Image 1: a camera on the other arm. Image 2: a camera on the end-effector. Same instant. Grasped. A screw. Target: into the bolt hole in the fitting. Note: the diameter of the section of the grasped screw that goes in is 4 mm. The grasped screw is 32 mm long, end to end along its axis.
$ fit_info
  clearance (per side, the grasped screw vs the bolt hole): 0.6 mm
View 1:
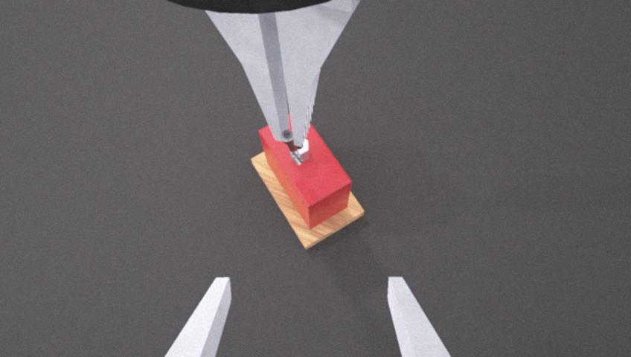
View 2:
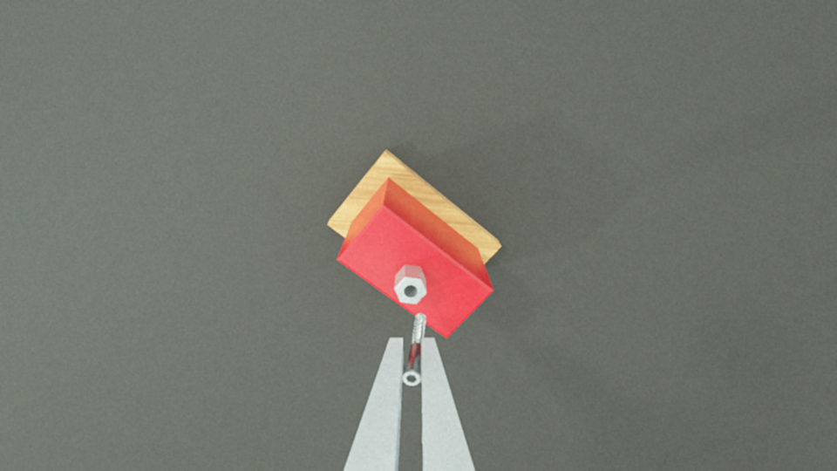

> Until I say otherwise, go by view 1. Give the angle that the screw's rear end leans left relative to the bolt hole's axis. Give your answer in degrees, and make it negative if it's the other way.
8
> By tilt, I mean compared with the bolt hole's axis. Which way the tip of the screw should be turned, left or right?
It should be turned to the left.
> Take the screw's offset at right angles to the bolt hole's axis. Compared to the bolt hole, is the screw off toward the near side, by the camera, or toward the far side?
Toward the near side, 10.7 mm.
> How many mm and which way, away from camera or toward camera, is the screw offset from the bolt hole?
10.7 mm toward the camera.
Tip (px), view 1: [299, 161]
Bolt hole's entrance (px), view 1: [298, 145]
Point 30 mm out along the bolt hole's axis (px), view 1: [296, 117]
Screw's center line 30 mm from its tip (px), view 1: [287, 137]
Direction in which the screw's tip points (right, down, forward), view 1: [0.14, 0.35, 0.93]
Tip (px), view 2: [420, 317]
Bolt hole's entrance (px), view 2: [410, 291]
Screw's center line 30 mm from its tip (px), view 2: [412, 373]
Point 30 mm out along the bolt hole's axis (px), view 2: [410, 337]
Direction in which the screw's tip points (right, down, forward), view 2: [0.10, -0.42, 0.90]
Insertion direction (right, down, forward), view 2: [-0.02, -0.35, 0.94]
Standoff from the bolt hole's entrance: 1.7 mm
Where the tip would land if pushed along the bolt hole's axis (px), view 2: [420, 315]
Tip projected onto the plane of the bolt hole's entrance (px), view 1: [299, 163]
